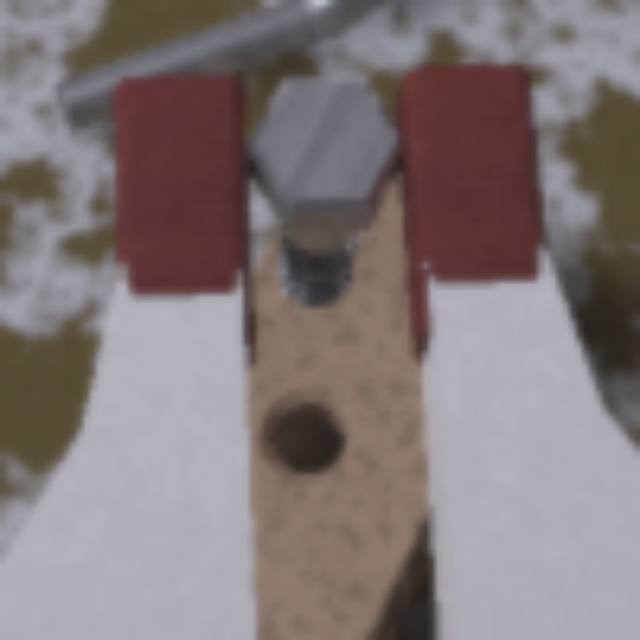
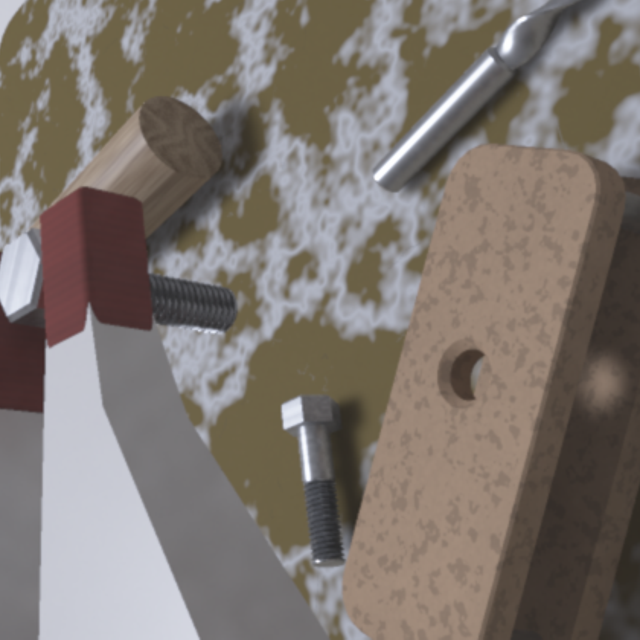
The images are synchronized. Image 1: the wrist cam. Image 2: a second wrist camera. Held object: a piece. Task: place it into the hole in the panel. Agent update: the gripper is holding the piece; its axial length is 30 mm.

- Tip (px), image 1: (315, 274)

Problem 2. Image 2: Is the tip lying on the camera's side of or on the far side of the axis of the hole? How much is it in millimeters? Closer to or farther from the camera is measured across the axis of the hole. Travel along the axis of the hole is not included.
Camera's side, 2.0 mm

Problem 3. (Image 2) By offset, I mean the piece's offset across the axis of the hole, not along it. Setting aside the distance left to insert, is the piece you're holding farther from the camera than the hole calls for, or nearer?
Nearer
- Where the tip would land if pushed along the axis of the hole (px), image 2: (476, 369)

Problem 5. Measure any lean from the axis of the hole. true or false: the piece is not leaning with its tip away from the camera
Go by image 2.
false

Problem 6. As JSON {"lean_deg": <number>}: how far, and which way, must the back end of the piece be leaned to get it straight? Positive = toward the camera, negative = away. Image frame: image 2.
{"lean_deg": -5.0}
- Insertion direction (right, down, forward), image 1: [0.02, 0.46, 0.89]
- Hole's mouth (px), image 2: (463, 373)
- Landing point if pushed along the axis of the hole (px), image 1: (330, 434)
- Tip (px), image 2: (222, 310)
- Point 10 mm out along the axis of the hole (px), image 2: (412, 361)
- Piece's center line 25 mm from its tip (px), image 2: (53, 281)
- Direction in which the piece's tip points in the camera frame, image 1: [-0.04, 0.39, 0.92]
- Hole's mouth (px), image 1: (309, 435)
